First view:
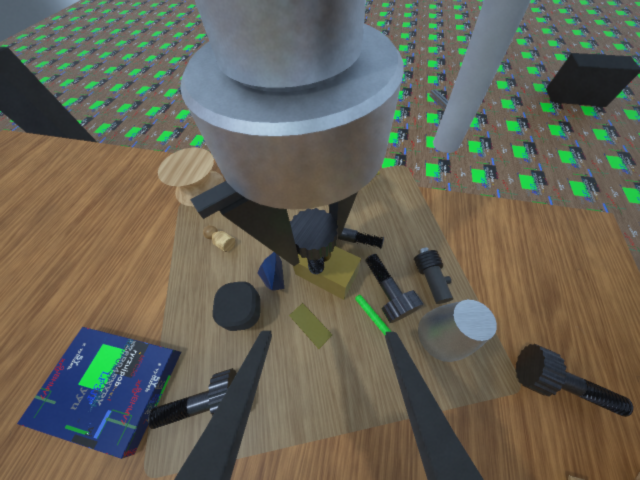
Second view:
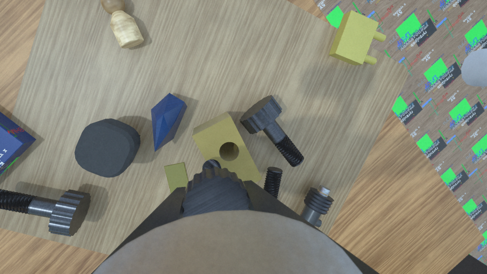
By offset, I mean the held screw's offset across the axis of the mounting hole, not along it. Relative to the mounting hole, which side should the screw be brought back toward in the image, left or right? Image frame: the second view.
Right
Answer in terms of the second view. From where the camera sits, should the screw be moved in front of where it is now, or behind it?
in front
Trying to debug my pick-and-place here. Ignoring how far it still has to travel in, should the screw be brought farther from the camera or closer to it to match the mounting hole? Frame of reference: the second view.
Closer
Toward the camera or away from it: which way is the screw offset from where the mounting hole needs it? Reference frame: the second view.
Away
